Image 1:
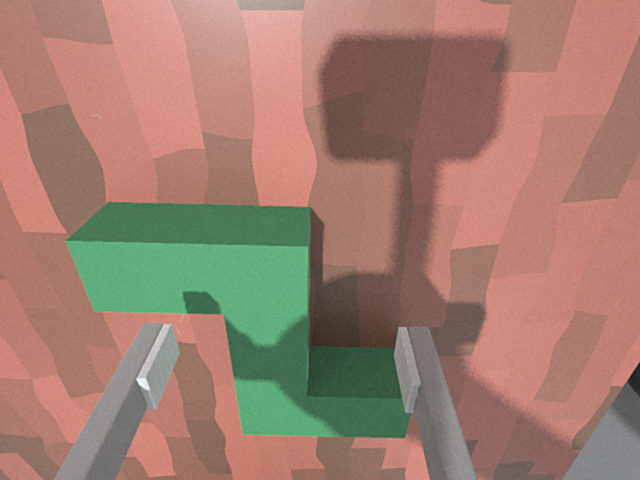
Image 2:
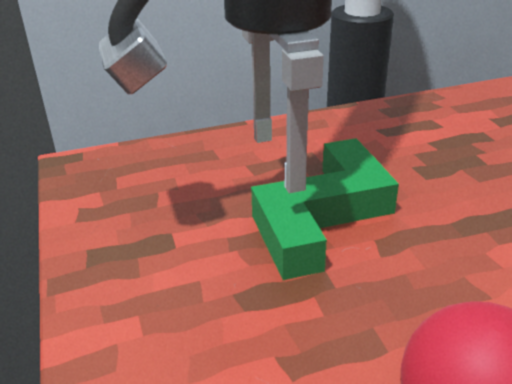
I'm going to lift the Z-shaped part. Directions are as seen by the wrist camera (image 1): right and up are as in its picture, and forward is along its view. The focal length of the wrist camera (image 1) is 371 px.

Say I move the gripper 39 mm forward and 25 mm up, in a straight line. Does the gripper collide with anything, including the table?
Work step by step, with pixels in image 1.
Path of the gripper's tip: [286, 339] to [296, 250]
Height above the table: 48 mm to 1 mm
After 21 mm, a finger hits the Z-shaped part at [194, 304].
Answer: Yes.
